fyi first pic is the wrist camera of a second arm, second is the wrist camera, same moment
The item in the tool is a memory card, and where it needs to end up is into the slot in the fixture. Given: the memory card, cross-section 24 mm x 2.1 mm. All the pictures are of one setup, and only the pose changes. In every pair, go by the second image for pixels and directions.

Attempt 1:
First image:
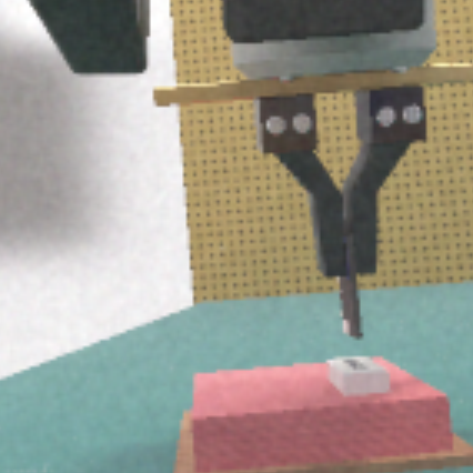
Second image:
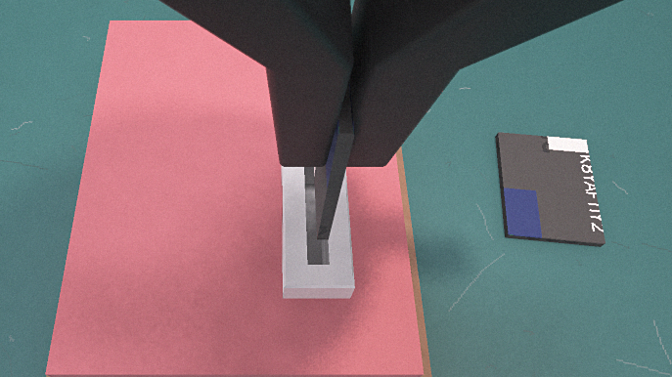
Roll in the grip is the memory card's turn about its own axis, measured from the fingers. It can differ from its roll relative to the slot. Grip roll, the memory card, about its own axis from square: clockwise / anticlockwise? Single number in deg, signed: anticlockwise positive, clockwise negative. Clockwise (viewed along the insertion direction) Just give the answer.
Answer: 0.0
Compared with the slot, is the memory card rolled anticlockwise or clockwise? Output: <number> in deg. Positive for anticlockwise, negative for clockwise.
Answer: 0.0
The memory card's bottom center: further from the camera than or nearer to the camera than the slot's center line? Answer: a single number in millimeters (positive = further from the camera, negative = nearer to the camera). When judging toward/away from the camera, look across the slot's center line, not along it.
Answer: 0
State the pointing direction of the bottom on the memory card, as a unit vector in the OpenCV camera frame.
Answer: [0.00, 0.43, 0.90]

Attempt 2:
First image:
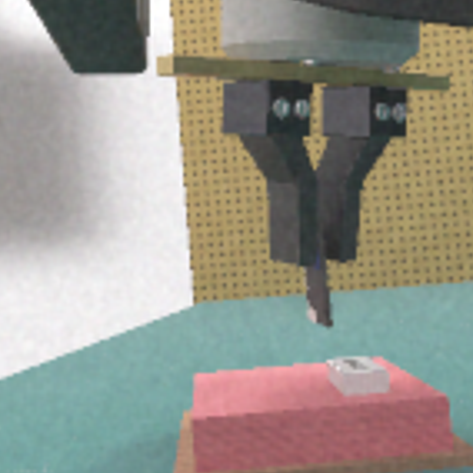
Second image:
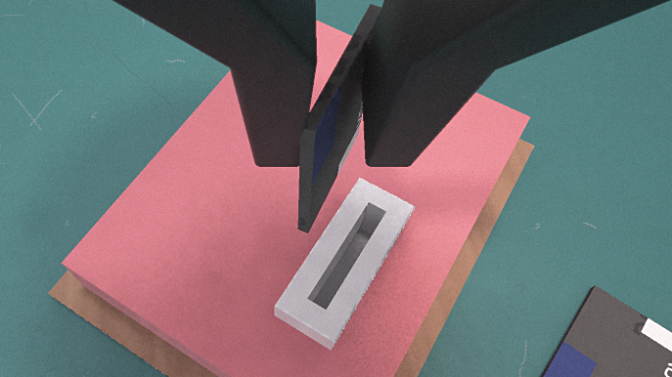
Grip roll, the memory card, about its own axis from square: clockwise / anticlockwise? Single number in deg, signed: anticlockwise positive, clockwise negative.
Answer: -26.4
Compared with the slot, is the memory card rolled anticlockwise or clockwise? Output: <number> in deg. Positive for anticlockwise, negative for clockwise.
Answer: 6.2
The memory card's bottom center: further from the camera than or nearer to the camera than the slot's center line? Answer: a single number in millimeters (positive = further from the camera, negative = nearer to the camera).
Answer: 8
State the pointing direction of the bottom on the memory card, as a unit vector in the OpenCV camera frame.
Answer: [0.04, 0.40, 0.92]
